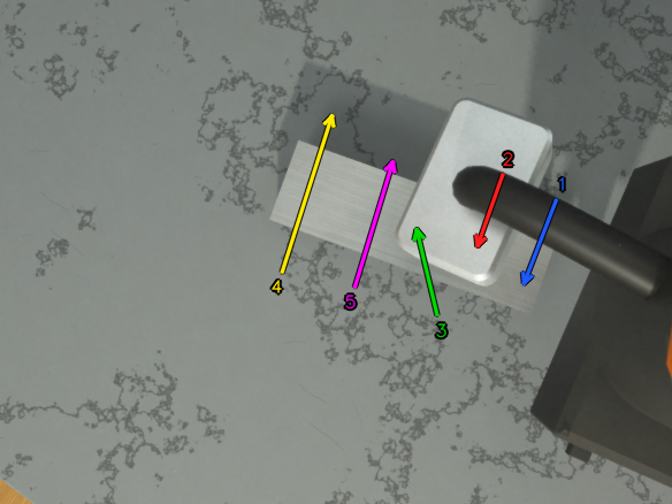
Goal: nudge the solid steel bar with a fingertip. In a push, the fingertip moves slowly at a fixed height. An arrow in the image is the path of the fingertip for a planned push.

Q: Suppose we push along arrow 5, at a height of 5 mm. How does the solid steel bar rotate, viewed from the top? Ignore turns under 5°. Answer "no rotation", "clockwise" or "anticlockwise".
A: clockwise
